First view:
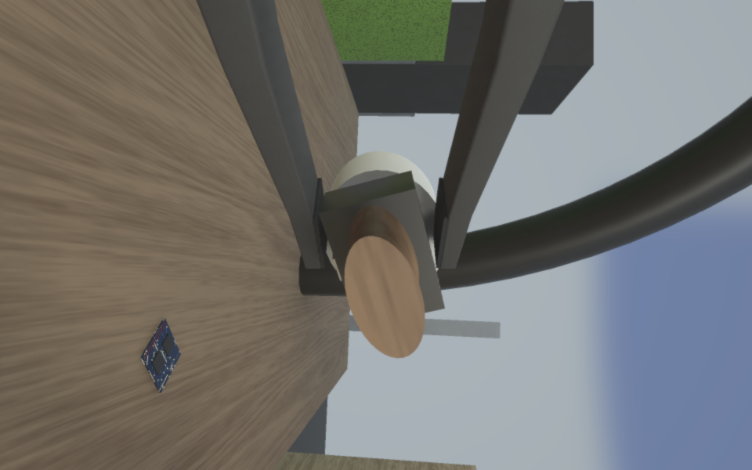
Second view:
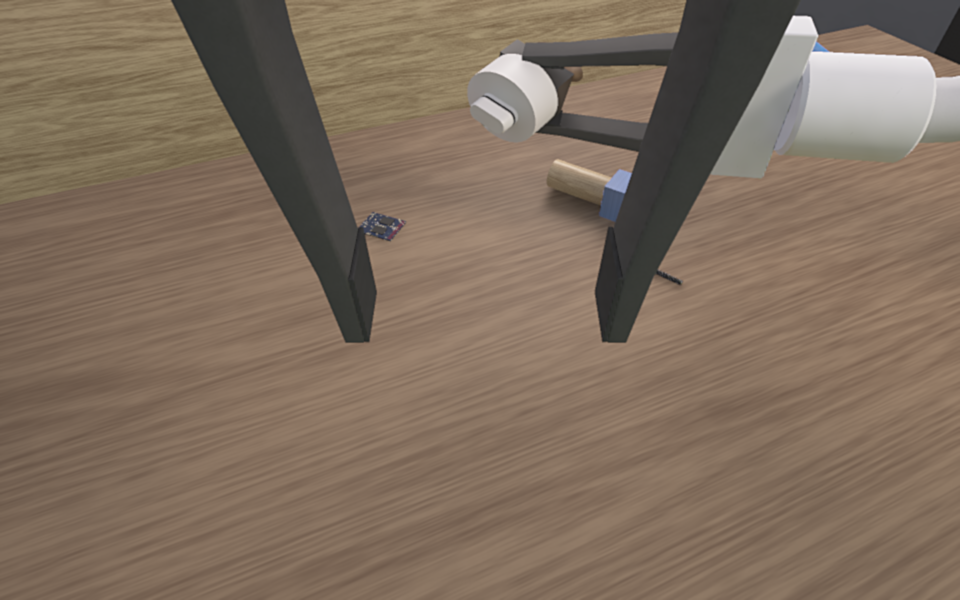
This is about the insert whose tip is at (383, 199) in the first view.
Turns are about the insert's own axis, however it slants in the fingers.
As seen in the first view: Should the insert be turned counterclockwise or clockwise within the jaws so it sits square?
clockwise
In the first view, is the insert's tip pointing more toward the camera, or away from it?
away
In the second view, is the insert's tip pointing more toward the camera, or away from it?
toward
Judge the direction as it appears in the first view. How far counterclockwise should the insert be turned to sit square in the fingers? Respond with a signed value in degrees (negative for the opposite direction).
-15
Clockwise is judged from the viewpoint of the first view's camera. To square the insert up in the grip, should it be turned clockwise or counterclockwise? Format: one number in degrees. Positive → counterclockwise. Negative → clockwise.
-15
